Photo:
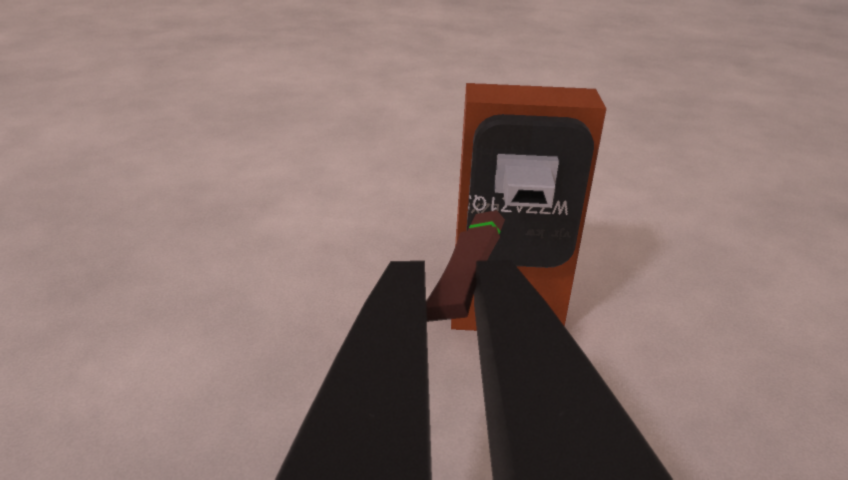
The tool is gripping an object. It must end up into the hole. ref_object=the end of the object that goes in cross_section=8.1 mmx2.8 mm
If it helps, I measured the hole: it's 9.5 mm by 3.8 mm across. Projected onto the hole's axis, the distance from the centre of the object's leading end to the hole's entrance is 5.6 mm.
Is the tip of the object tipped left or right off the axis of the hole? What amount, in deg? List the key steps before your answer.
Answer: Tip at [488, 216]
30 mm back along its center line: [459, 279]
If it were straight, that would be at [493, 288]
The difference has a component of 32.3 px left
At about 4.74 px/mm, that's 32.3 / 4.74 = 6.8 mm
Its rear end leans asin(6.8 / 30) = 13° that way, so its tip points right
Final answer: right, 13°

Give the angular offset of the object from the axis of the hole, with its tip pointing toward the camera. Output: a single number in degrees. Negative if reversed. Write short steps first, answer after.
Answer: Tip at [488, 216]
30 mm back along its center line: [459, 279]
If it were straight, that would be at [493, 288]
The difference has a component of 11.0 px toward the camera
At about 3.85 px/mm, that's 11.0 / 3.85 = 2.9 mm
Its rear end leans asin(2.9 / 30) = 6° that way, so its tip points away from the camera
Final answer: -6

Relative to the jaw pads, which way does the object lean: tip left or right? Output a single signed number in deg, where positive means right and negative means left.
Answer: 18

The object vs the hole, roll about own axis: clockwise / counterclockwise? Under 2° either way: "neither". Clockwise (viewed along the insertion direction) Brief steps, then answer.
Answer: Across its tip, its midline runs from [473, 219] to [502, 214]
Matched to the hole, that would run from [473, 214] to [503, 219]
So it's rolled about 21° counterclockwise
Final answer: counterclockwise

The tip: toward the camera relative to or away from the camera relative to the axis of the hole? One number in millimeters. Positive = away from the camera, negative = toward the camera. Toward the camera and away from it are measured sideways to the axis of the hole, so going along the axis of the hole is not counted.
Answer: 0.9

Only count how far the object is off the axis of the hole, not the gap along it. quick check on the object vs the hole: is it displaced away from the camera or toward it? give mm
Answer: away from the camera, 0.9 mm

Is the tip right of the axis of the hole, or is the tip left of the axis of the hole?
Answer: left

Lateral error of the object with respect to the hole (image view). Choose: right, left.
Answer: Left
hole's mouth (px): [530, 196]
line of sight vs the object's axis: 29°
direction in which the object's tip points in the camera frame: [0.29, -0.47, 0.84]
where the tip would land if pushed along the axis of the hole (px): [487, 205]
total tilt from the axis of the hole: 14°
